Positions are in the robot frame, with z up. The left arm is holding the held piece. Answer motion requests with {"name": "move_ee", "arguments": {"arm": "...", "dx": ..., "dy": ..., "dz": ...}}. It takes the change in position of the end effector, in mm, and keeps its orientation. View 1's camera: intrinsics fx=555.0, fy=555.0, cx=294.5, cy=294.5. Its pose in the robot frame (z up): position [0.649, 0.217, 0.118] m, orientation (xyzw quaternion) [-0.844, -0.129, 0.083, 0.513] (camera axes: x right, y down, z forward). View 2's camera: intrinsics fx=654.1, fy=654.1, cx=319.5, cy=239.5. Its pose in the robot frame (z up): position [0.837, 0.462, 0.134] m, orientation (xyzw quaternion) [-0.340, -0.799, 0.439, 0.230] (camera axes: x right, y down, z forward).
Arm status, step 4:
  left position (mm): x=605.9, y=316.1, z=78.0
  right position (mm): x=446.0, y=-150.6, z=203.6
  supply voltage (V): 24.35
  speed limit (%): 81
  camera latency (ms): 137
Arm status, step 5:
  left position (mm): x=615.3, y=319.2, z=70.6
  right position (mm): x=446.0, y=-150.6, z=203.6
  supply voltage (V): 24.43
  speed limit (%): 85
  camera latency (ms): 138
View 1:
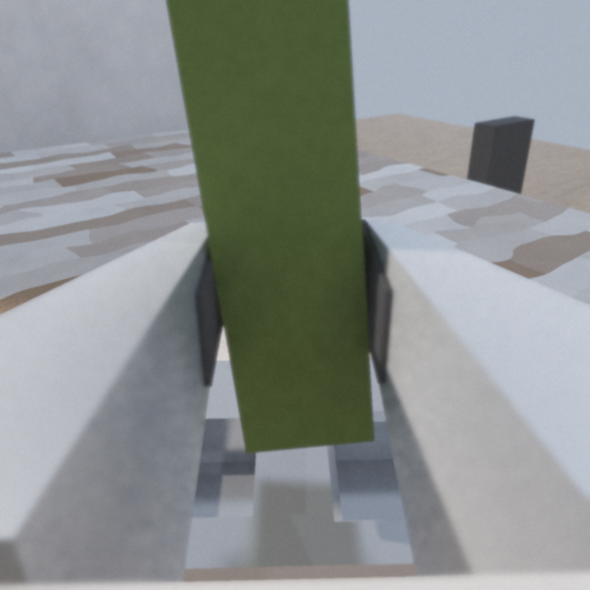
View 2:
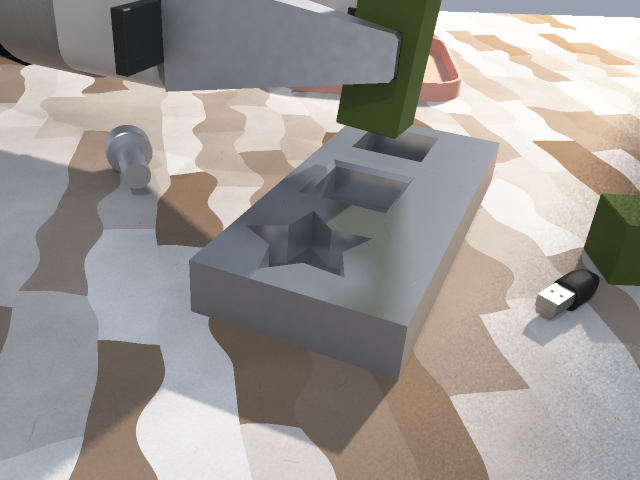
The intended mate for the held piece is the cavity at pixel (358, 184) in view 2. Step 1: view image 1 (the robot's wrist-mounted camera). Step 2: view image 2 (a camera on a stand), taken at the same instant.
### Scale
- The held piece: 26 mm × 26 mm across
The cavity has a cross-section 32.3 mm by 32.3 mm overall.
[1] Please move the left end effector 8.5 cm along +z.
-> {"name": "move_ee", "arguments": {"arm": "left", "dx": 0.0, "dy": 0.0, "dz": 85.0}}
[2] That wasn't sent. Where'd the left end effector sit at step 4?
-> x=605.9, y=316.1, z=78.0
